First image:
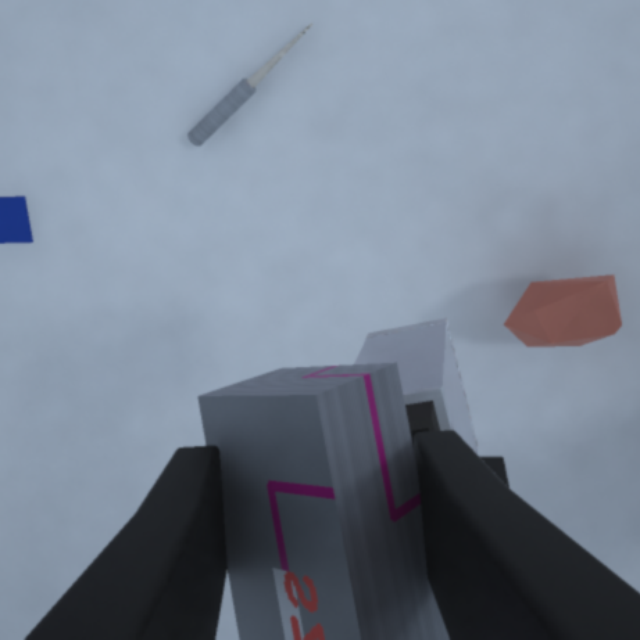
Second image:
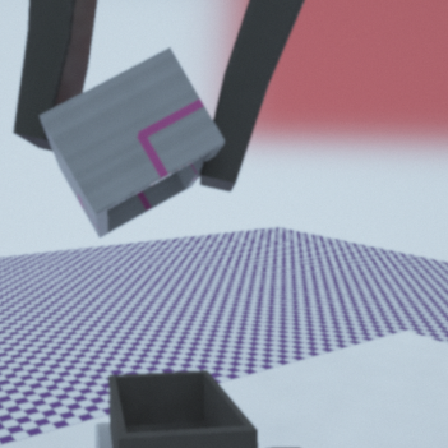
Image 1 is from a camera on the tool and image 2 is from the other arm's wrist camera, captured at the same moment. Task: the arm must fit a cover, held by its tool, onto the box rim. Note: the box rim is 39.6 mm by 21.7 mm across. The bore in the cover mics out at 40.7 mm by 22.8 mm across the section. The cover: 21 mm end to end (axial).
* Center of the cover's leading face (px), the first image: [358, 492]
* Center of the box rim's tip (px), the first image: [405, 504]
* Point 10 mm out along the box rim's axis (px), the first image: [402, 527]
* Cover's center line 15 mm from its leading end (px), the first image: [302, 526]
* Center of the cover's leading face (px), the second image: [152, 197]
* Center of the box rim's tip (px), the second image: [171, 398]
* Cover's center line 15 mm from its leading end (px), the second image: [119, 139]
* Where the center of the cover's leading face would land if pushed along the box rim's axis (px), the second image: [156, 369]
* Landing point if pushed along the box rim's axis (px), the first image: [381, 412]
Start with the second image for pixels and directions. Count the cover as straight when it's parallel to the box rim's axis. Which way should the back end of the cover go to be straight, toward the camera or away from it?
Toward the camera, by 4°.
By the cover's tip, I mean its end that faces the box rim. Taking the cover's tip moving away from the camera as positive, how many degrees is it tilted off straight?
-4°
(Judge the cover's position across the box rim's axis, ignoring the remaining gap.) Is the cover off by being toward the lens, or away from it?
Away from the lens, 22.5 mm.
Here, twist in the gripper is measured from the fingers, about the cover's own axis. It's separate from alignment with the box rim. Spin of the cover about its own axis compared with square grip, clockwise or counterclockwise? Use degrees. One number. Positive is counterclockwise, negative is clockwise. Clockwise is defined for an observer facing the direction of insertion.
10
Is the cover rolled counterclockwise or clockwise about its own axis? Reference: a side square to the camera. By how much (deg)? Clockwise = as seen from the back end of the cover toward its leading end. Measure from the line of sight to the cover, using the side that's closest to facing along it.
8° counterclockwise
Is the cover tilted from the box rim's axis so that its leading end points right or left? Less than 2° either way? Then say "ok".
Right
